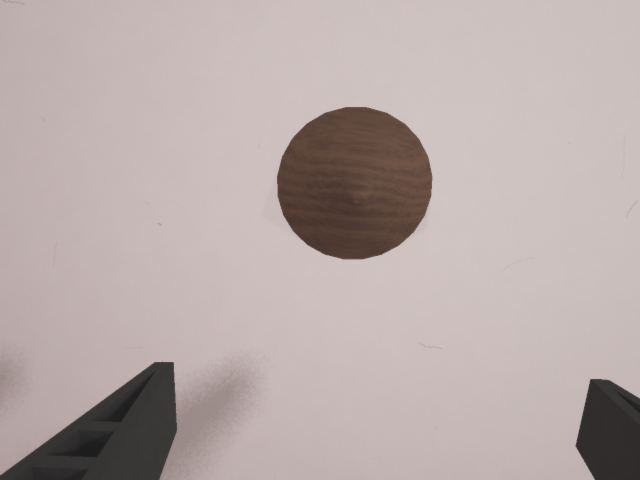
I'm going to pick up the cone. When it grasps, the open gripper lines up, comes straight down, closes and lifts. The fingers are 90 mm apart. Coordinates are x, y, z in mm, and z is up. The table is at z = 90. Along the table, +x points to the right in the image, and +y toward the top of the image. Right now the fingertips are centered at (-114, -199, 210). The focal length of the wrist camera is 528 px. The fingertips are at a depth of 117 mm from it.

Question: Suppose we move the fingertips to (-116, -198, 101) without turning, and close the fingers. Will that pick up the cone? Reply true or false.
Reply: false

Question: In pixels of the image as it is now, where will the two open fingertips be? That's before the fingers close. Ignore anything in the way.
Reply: (241, 242) and (456, 251)

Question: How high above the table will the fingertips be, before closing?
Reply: 11 mm
